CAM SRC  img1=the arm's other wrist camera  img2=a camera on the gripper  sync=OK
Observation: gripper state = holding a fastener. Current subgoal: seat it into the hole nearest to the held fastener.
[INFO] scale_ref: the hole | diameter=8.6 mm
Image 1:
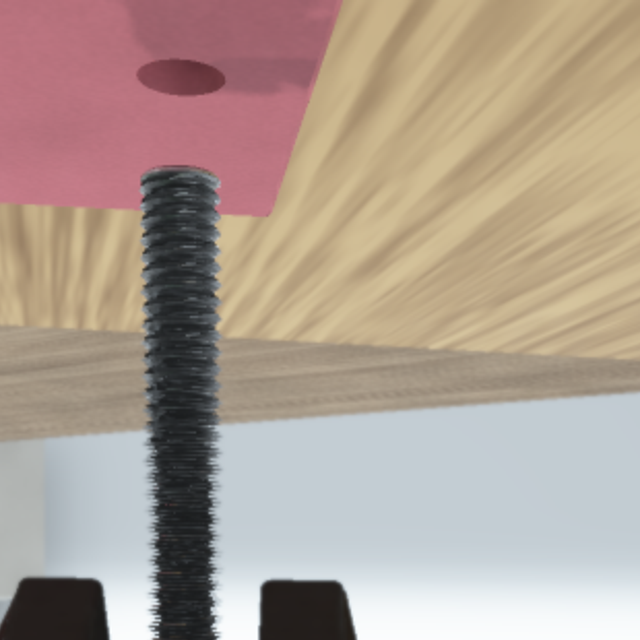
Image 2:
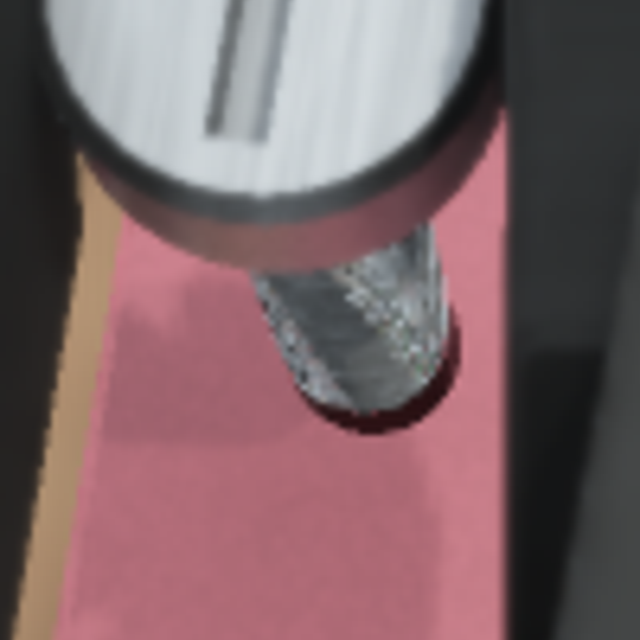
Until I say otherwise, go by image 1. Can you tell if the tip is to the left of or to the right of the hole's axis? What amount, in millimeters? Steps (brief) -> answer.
Tip at (180, 176), hole at (181, 78)
Gap along the axis ≈ 9.8 mm
Pushed straight in, it lands at (180, 74)
Its miss has a component of 1.1 px left
Scale that way ≈ 10.38 px/mm
Offset = 1.1 / 10.38 = 0.1 mm
Answer: 0.1 mm left

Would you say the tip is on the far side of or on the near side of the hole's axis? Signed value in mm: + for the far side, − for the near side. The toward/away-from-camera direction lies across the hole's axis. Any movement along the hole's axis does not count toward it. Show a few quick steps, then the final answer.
Tip at (180, 176), hole at (181, 78)
Gap along the axis ≈ 9.8 mm
Pushed straight in, it lands at (180, 74)
Its miss has a component of 4.2 px to the near side
Scale that way ≈ 4.25 px/mm
Offset = 4.2 / 4.25 = 1.0 mm
Answer: -1.0
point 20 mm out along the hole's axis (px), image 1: (181, 286)
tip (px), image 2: (364, 329)
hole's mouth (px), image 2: (373, 345)
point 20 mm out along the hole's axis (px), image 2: (354, 264)
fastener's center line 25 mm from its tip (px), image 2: (329, 209)
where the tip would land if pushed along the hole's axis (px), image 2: (373, 366)

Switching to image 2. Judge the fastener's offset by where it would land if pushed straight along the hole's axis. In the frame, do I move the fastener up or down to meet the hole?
up

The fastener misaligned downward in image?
Yes
